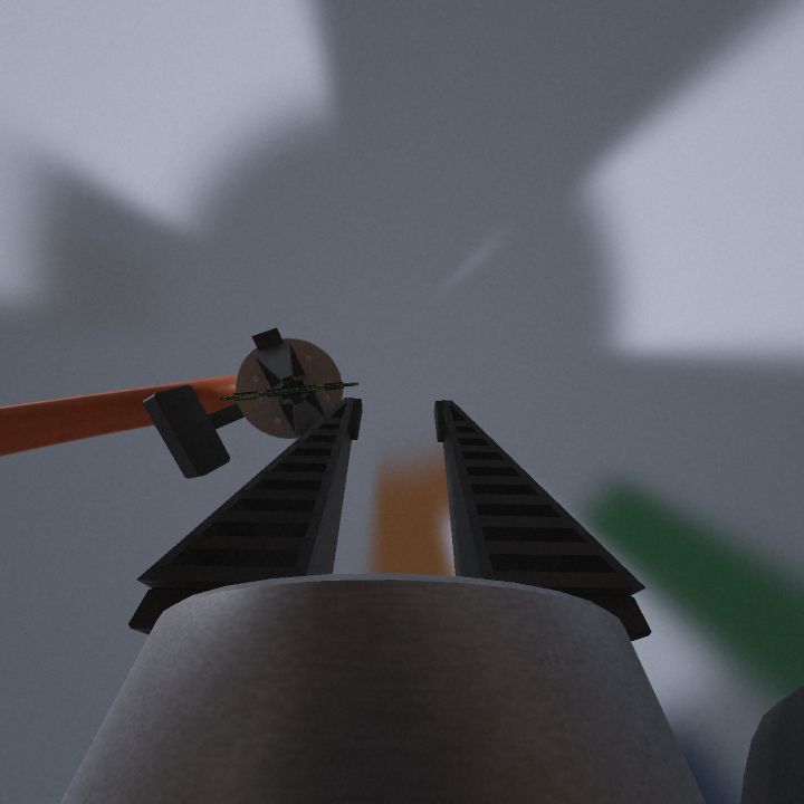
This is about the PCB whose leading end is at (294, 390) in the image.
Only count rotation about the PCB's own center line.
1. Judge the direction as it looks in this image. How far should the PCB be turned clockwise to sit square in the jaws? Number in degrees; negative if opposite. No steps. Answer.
-17
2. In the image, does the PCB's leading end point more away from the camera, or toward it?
toward
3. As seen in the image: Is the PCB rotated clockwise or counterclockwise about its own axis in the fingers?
clockwise
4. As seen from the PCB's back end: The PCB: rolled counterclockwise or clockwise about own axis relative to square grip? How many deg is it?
counterclockwise, 17 degrees
